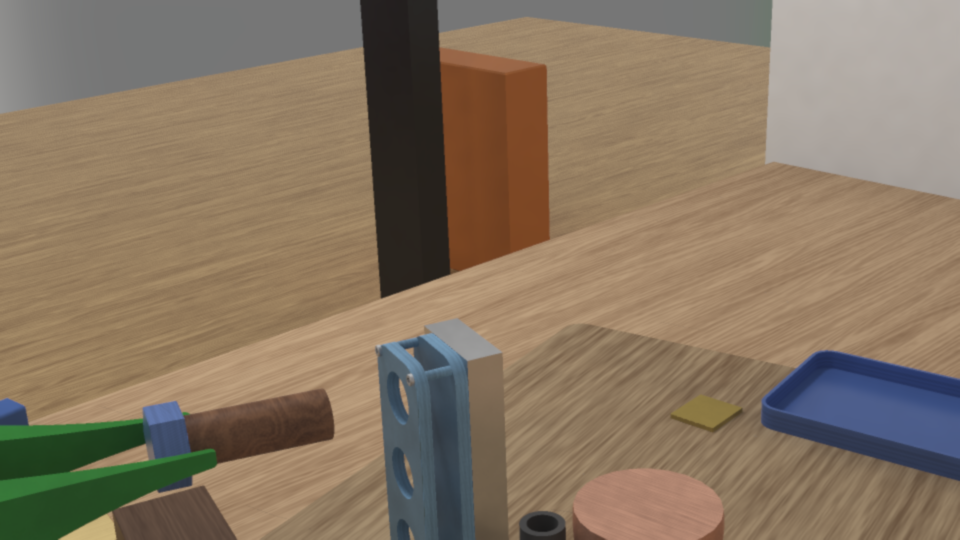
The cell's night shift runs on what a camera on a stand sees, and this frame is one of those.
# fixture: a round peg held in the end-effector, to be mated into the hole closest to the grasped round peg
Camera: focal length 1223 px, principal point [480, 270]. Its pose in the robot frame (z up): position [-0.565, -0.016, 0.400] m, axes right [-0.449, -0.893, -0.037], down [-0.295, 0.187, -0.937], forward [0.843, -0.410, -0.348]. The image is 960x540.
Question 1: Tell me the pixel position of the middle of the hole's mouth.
[397, 398]
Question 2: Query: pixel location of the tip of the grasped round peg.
[326, 413]
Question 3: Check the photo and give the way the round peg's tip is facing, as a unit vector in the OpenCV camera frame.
[0.92, -0.16, 0.36]
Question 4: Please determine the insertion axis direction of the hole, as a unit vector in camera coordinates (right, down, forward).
[0.89, -0.19, 0.41]
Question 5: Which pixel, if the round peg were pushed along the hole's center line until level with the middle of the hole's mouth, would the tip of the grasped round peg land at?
[397, 396]
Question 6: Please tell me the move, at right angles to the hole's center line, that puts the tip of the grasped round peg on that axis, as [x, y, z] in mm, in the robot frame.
[-0.7, 0.0, -0.7]
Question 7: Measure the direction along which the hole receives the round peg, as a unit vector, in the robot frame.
[0.00, -1.00, 0.00]
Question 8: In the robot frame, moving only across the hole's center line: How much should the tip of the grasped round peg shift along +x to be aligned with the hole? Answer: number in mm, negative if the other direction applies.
-0.7
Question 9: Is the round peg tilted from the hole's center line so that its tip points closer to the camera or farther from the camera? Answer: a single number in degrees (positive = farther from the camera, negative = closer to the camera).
-3
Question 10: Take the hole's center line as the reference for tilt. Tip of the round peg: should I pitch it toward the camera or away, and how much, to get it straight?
Away, 3°
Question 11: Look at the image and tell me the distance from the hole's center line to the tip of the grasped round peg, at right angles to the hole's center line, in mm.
1.0 mm
